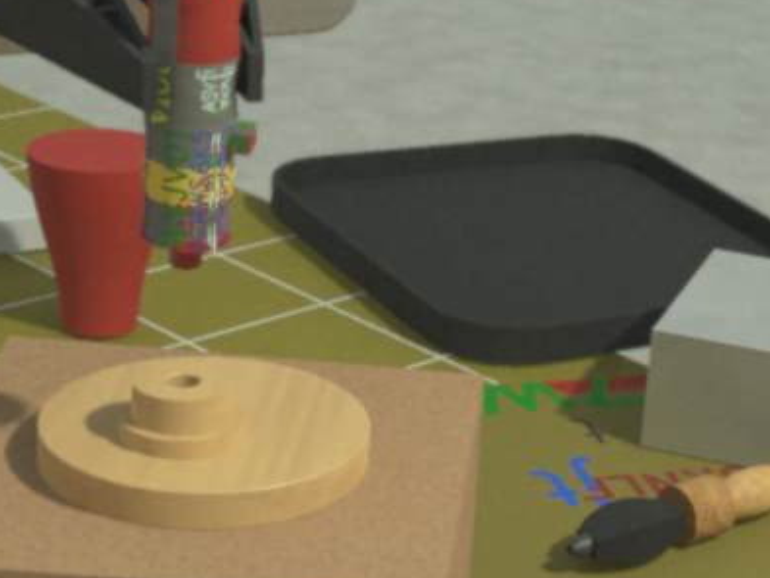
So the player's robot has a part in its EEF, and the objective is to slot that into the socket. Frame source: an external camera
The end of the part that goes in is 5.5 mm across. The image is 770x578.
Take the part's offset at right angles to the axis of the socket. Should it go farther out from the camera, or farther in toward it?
Farther in toward the camera, 3.2 mm.
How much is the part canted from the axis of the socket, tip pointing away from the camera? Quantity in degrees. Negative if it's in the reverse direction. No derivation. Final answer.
5
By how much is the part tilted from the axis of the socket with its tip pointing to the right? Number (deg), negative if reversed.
-1
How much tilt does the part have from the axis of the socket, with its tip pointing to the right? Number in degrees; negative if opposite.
-1
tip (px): (185, 263)
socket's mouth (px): (183, 380)
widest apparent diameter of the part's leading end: 33 px
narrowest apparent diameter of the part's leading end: 14 px
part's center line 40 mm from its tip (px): (193, 42)
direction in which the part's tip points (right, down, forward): [-0.14, 0.89, 0.42]
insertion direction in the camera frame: [-0.11, 0.93, 0.36]
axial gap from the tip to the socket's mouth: 20.4 mm
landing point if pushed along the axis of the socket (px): (183, 372)
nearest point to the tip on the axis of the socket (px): (185, 270)
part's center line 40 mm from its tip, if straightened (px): (189, 36)
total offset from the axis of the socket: 3.2 mm
